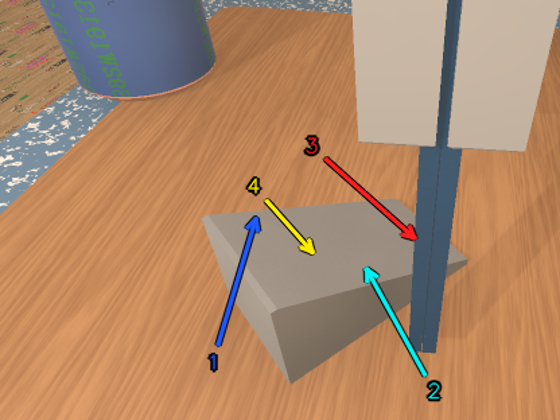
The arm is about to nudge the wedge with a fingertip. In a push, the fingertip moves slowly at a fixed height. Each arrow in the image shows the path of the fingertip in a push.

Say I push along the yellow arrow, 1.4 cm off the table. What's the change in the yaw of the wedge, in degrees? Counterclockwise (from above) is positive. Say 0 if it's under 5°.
0
